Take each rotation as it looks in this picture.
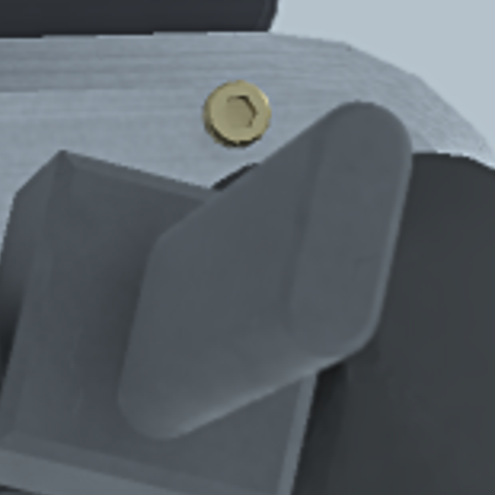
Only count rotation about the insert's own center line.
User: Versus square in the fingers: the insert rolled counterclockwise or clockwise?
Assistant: Clockwise

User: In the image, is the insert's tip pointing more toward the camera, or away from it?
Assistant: Toward
